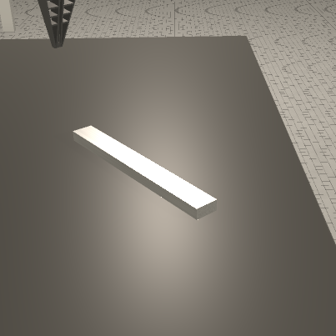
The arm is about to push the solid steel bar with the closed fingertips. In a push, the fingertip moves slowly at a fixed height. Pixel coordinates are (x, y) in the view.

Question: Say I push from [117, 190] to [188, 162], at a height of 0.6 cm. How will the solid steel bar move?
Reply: It slides, and turns counterclockwise by about 35° (seen from above).
